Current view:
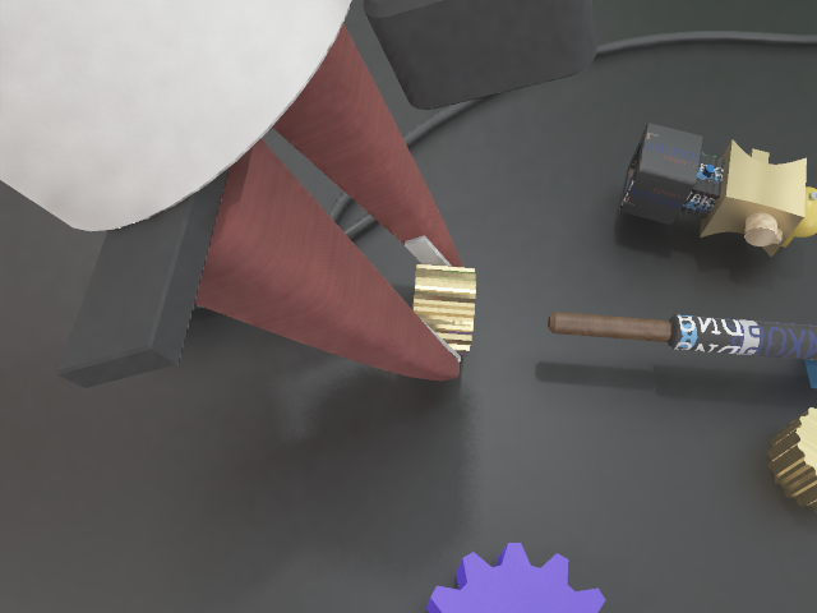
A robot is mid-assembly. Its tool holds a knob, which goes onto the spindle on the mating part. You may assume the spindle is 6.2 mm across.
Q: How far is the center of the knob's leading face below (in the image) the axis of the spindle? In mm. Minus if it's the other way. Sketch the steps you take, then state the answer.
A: Leading end at x=470, y=311, spindle at x=549, y=322
Gap along the axis ≈ 22.2 mm
Pushed straight on, it lands at x=547, y=317
Its miss has a component of 4.4 px up in the image
Scale that way ≈ 3.49 px/mm
Offset = 4.4 / 3.49 = 1.3 mm
=> -1.3
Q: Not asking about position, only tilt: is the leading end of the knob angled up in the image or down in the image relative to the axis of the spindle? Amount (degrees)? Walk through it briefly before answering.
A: Leading end at x=470, y=311
10 mm back along its center line: x=436, y=309
If it were straight, that would be at x=436, y=309
The difference has a component of 0.0 px up in the image
At about 3.46 px/mm, that's 0.0 / 3.46 = 0.0 mm
Its rear end leans asin(0.0 / 10) = 0° that way
=> 0 degrees
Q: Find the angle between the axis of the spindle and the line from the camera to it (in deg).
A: 79 degrees
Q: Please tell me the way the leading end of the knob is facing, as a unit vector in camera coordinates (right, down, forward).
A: [1.00, 0.08, 0.00]
